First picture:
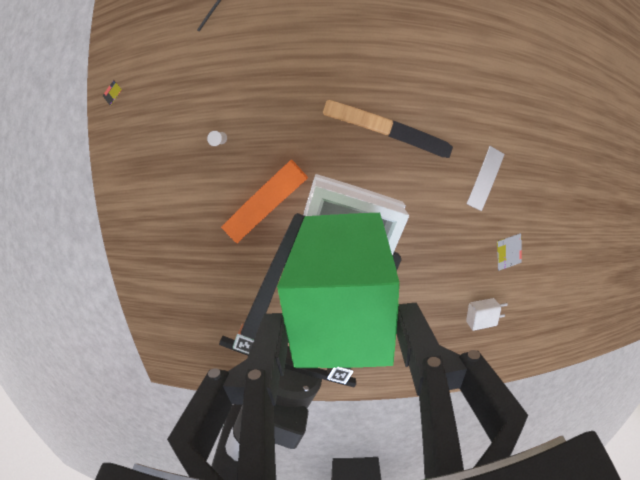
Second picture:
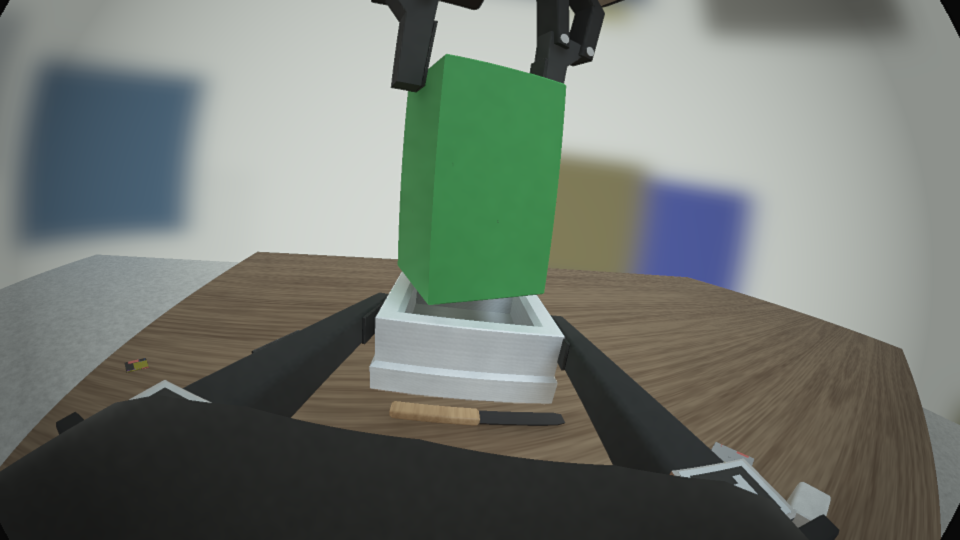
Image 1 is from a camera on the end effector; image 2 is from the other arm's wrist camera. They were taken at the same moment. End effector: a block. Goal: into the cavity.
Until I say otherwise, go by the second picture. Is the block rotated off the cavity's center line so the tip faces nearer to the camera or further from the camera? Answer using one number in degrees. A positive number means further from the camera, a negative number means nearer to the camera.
1
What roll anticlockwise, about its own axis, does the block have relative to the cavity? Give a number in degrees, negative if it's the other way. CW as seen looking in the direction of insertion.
22
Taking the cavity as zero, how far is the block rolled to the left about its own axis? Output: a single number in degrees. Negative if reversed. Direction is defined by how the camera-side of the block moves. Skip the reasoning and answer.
-22
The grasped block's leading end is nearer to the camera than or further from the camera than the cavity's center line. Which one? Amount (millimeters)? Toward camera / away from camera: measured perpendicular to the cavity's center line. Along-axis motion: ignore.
further, 0.1 mm
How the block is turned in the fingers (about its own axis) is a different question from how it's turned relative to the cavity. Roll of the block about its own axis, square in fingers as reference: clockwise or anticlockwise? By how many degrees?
0°
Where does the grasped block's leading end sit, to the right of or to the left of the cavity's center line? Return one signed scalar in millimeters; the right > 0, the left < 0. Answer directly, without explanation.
-2.5
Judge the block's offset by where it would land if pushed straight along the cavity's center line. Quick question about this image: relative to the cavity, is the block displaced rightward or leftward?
It's displaced leftward.
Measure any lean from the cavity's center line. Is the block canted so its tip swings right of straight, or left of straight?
Right
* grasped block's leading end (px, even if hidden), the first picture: [344, 247]
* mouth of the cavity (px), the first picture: [347, 244]
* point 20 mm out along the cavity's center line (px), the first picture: [349, 258]
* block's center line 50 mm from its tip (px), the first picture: [342, 290]
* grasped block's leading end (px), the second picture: [465, 279]
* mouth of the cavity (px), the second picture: [469, 295]
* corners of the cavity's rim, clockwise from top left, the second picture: [418, 273], [515, 284], [537, 324], [403, 310]
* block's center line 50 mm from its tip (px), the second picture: [474, 157]
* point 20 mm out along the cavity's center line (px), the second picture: [475, 249]
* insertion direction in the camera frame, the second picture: [-0.13, 0.96, 0.25]
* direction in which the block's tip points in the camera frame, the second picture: [-0.08, 0.96, 0.28]
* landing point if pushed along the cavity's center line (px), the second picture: [463, 294]
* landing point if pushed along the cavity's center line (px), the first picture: [344, 243]
